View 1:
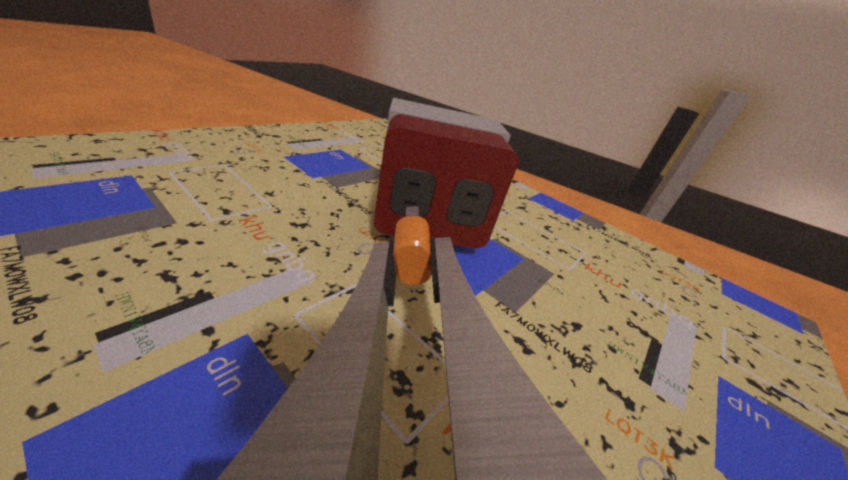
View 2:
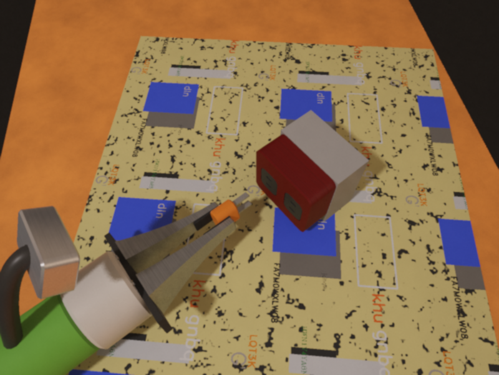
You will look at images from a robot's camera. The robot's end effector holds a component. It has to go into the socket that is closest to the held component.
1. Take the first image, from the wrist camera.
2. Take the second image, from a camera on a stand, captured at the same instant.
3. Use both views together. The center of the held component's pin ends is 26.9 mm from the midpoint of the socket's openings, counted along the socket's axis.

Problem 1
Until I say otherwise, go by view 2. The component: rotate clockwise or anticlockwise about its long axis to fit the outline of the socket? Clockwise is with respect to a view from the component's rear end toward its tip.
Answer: Clockwise
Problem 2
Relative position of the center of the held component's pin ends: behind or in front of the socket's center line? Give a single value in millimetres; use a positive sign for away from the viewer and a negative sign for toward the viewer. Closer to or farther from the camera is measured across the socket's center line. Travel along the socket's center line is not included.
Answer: 1
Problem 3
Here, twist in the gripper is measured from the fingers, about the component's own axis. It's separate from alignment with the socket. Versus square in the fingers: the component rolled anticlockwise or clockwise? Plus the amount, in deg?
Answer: 0°
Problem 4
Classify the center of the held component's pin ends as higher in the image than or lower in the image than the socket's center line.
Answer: Lower
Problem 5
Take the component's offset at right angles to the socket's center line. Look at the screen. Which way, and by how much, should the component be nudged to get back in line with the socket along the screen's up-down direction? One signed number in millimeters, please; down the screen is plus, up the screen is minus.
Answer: -1 mm
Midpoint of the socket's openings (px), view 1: (412, 194)
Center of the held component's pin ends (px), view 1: (413, 218)
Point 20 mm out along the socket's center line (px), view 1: (412, 209)
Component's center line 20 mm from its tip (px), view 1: (413, 238)
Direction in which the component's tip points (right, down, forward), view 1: [-0.02, -0.56, 0.83]
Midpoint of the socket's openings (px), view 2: (268, 182)
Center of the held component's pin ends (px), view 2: (248, 198)
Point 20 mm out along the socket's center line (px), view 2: (253, 193)
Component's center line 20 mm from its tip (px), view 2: (233, 209)
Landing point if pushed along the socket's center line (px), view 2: (269, 183)
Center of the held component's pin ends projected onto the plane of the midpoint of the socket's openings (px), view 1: (413, 195)
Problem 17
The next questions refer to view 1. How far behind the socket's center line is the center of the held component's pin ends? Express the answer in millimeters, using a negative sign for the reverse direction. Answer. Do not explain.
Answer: 1
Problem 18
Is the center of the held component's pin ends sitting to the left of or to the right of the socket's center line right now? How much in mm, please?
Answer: 1 mm right
